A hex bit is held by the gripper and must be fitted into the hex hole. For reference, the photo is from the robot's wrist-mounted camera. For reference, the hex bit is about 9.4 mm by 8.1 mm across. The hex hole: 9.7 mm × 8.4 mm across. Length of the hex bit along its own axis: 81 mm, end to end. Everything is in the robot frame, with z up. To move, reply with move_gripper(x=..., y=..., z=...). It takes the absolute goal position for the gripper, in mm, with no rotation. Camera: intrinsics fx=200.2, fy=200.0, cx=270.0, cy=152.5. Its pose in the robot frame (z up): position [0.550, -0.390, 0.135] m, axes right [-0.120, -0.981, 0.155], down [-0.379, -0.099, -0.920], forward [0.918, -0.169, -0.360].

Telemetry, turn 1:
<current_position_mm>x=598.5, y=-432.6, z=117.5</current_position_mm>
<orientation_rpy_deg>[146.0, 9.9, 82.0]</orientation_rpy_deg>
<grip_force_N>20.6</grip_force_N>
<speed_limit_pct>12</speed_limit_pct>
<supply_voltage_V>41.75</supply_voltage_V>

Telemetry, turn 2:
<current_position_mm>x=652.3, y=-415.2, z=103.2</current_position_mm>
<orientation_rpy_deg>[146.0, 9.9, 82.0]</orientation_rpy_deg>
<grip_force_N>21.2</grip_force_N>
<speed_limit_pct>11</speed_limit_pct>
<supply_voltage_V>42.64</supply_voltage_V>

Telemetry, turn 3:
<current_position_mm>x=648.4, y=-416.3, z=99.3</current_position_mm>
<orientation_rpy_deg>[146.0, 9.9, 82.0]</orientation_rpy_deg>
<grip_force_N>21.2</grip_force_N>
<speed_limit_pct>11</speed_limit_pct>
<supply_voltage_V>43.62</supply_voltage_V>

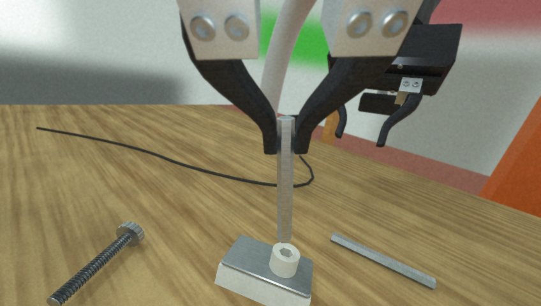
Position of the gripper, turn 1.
x=598.5, y=-432.6, z=117.5

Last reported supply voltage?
43.62 V

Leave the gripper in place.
move_gripper(x=648.4, y=-416.3, z=99.3)
